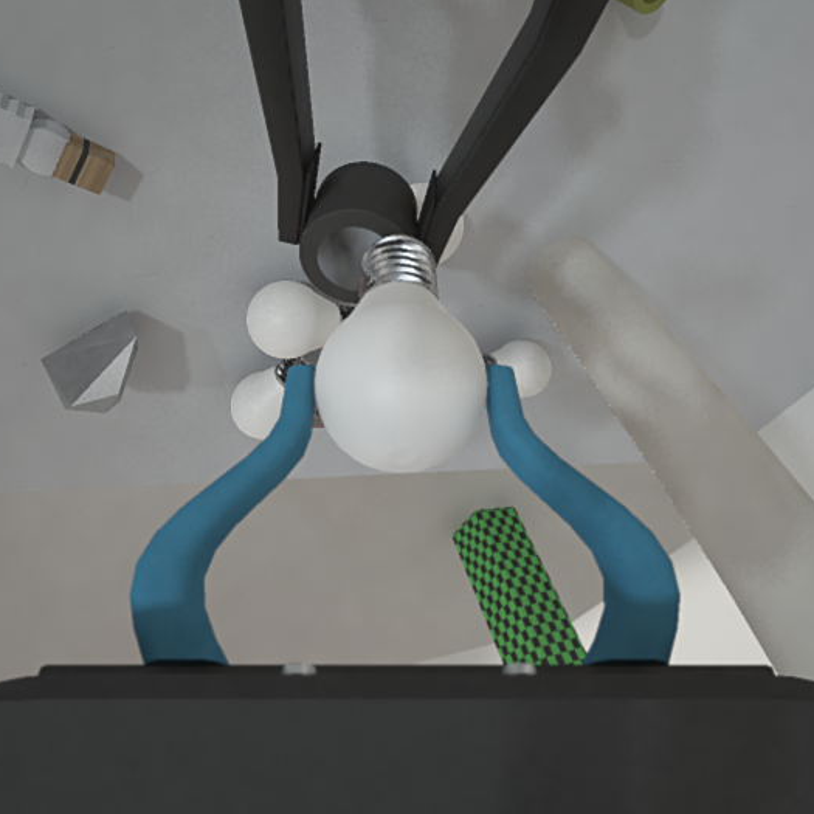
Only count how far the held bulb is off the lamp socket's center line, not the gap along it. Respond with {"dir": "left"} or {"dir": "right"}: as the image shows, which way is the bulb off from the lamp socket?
{"dir": "right"}
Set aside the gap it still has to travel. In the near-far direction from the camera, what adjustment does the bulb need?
Move it farther from the camera.
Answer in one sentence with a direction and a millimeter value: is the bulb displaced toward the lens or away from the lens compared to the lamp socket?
It is displaced 3 mm toward the lens.
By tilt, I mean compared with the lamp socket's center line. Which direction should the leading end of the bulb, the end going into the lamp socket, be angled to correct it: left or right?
right
